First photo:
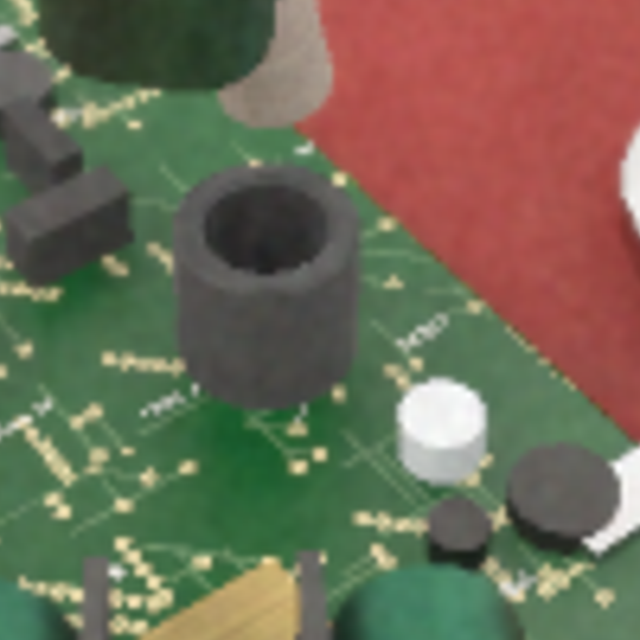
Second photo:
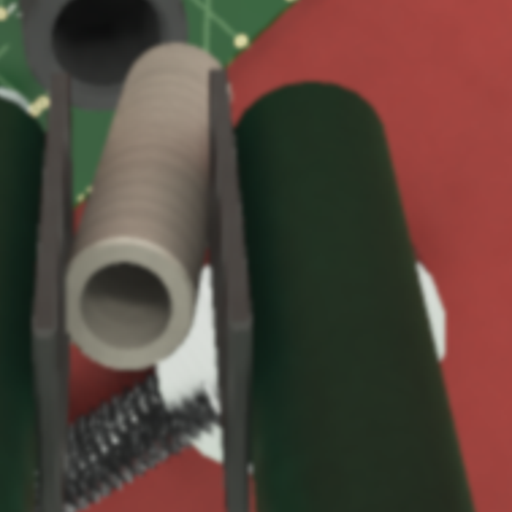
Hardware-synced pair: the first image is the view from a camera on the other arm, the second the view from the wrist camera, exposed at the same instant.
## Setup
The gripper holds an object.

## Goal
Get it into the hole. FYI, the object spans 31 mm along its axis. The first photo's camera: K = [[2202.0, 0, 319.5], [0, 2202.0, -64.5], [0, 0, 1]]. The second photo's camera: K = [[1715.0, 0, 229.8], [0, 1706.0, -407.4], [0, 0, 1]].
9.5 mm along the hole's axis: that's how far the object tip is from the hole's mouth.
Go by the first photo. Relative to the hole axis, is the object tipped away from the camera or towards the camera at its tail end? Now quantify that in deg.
12° towards
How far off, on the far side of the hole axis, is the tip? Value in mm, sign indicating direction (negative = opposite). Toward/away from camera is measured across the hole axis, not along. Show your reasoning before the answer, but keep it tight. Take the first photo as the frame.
The first photo: tip at [274, 80], hole at [266, 222]
The second photo: tip at [177, 94], hole at [107, 39]
Let g be the gap along the axis, d the offset away from the first photo's camera, and s the offset to the right in the first photo
s ≈ 0.7 mm
In the first photo it looks 9.9 mm out along the axis: 0.71 g + 0.7 d = 9.9
In the second photo it looks 4.4 mm across the axis (right is positive): 1.0 d - 0.03 s = 4.4
Solving: g = 9.6 mm, d = 4.4 mm
So: 4.4
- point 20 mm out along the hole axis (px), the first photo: [264, 4]
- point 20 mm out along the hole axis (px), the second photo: [135, 175]
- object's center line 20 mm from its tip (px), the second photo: [148, 215]
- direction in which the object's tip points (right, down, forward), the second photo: [0.07, -0.11, 0.99]
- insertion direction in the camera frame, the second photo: [-0.17, -0.23, 0.96]
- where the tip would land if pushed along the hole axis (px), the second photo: [161, 35]
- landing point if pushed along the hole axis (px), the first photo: [275, 179]
